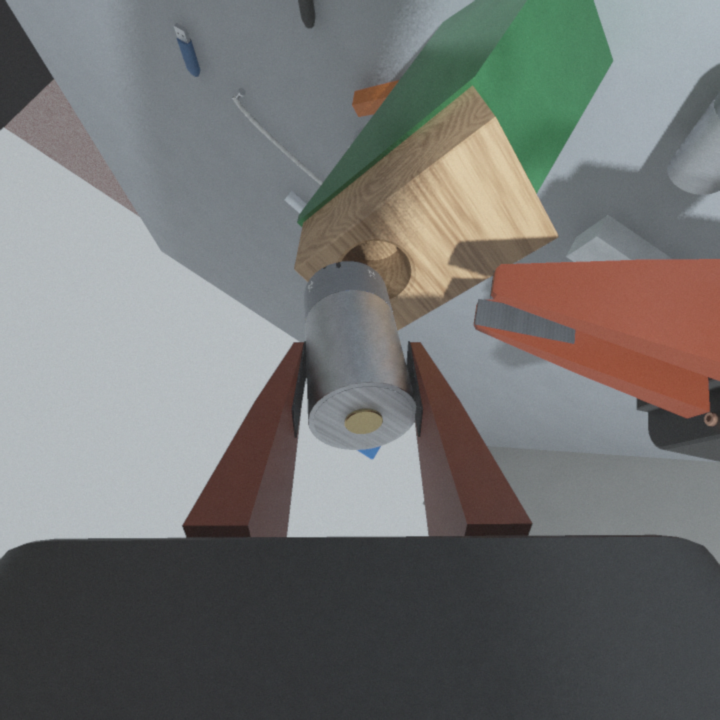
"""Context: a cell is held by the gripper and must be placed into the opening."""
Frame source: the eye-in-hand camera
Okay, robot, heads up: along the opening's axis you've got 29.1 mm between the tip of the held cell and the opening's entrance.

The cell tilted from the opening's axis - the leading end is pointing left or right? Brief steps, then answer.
Leading end at (345, 296)
50 mm back along its center line: (359, 391)
If it were straight, that would be at (341, 391)
The difference has a component of 18.0 px right
At about 3.16 px/mm, that's 18.0 / 3.16 = 5.7 mm
Its tail end leans asin(5.7 / 50) = 7° that way, so its leading end points left
So: Left

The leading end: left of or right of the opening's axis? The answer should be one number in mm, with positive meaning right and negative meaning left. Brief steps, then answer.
Leading end at (345, 296), opening at (375, 275)
Gap along the axis ≈ 29.1 mm
Pushed straight in, it lands at (347, 257)
Its miss has a component of 28.0 px left
Scale that way ≈ 2.21 px/mm
Offset = 28.0 / 2.21 = 12.7 mm
So: -12.7

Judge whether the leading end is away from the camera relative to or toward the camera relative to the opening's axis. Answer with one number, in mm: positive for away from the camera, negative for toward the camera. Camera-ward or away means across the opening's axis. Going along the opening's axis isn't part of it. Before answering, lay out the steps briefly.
Leading end at (345, 296), opening at (375, 275)
Gap along the axis ≈ 29.1 mm
Pushed straight in, it lands at (347, 257)
Its miss has a component of 18.3 px toward the camera
Scale that way ≈ 1.9 px/mm
Offset = 18.3 / 1.9 = 9.6 mm
So: -9.6

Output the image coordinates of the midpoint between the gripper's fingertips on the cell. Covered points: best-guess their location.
(357, 353)

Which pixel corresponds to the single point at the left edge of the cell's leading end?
(304, 299)

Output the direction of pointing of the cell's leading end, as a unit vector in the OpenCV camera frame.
[-0.11, -0.71, 0.70]
